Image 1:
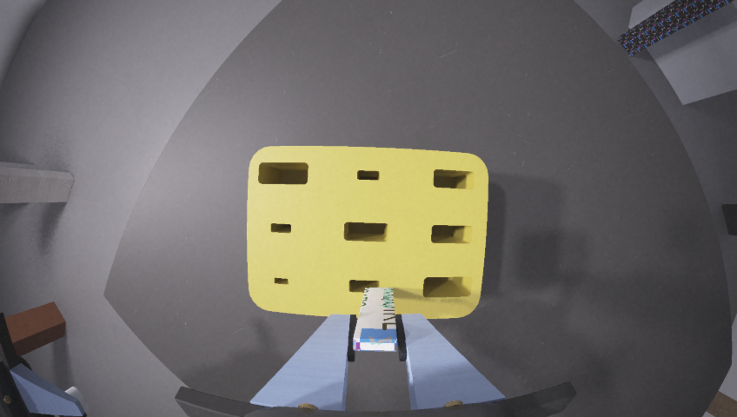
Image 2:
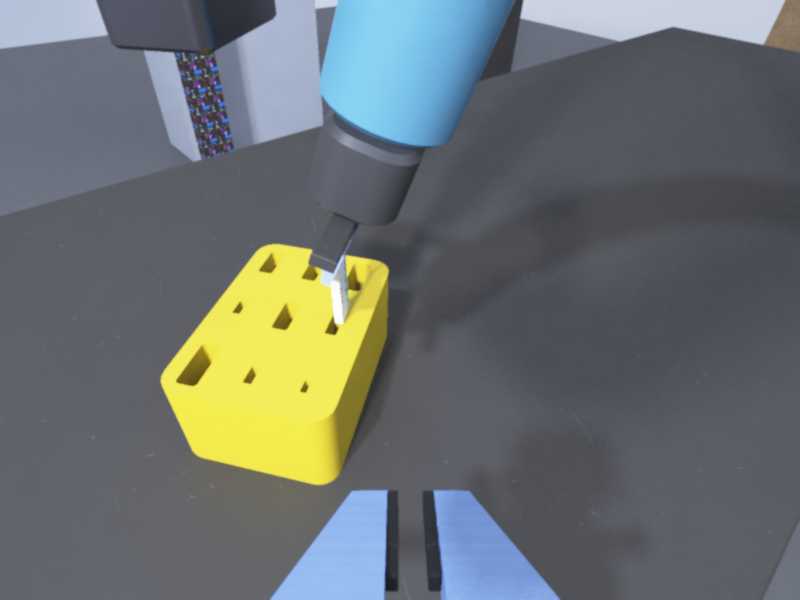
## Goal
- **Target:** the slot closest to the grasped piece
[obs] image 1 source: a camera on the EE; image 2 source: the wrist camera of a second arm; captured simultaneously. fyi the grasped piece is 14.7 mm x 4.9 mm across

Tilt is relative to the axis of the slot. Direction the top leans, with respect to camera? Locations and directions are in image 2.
Toward the camera.

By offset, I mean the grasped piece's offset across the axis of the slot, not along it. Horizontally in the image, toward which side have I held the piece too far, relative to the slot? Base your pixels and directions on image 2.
The right.

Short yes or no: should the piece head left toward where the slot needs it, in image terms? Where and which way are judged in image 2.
Yes

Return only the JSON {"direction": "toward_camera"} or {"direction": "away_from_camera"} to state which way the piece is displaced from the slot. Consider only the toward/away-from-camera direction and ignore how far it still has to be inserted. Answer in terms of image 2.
{"direction": "away_from_camera"}

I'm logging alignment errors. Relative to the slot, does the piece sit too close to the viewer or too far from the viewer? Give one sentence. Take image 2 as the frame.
It sits too far from the viewer.

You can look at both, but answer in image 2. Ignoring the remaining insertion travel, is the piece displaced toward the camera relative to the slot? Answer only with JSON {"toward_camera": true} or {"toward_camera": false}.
{"toward_camera": false}
